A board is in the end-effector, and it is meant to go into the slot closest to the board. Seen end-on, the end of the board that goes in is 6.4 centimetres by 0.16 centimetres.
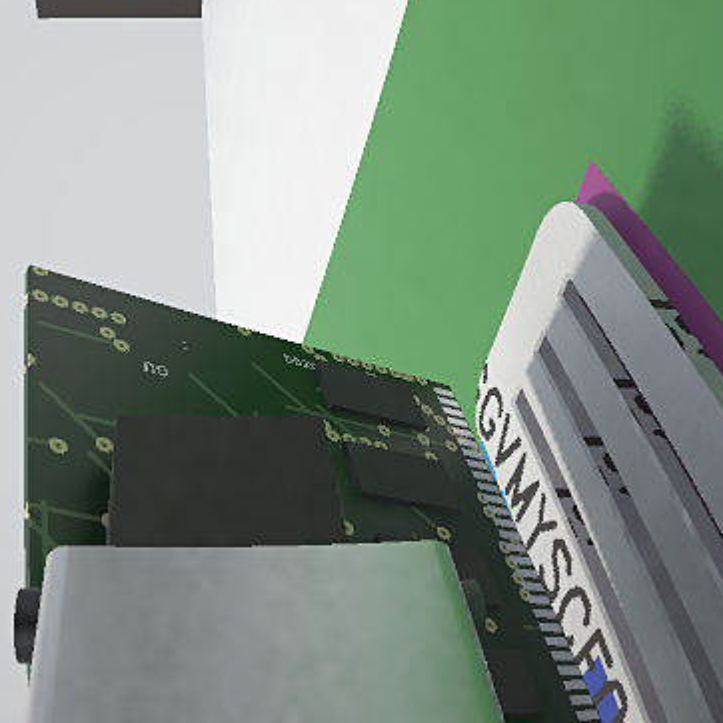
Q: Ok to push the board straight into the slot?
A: Not yet. Swing the board's back end 6.4° toward the bottom of the picture and 17.0° away from the viewer, pivoting on its leading end. Then guide it straight in.
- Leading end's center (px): [529, 565]
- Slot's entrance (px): [591, 564]
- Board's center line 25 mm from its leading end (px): [368, 543]
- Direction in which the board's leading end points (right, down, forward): [0.89, 0.29, 0.34]
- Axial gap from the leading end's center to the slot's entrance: 9.0 mm
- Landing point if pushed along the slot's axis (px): [590, 562]
